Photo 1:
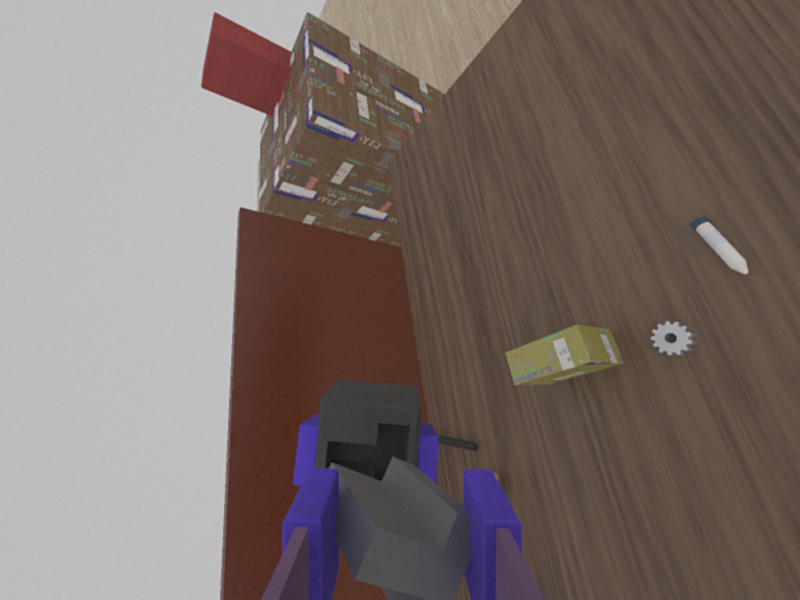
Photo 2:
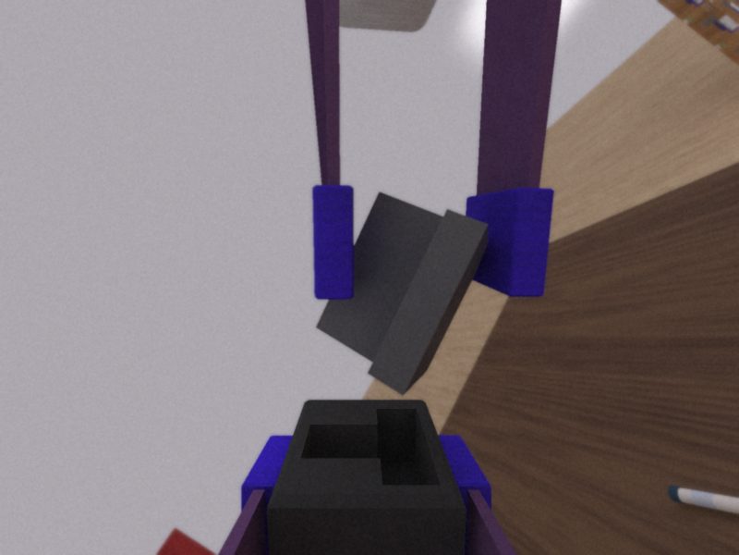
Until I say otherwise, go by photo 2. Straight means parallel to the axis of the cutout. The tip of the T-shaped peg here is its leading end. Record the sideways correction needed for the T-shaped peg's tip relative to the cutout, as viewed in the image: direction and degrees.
Right, 25°
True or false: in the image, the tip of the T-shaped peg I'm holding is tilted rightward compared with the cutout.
False
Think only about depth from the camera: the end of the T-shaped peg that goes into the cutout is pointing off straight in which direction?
Toward the camera
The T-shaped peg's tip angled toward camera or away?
toward
